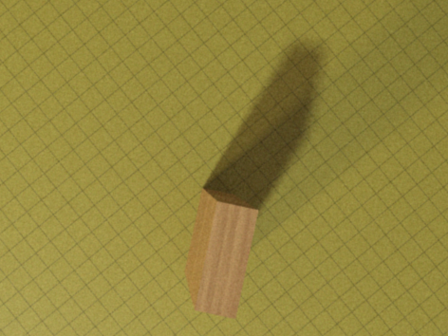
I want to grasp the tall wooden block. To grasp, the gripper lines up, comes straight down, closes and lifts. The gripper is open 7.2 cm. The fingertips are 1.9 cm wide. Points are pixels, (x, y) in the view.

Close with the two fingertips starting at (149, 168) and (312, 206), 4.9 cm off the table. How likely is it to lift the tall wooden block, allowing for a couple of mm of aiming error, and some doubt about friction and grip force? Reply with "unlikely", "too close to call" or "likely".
likely
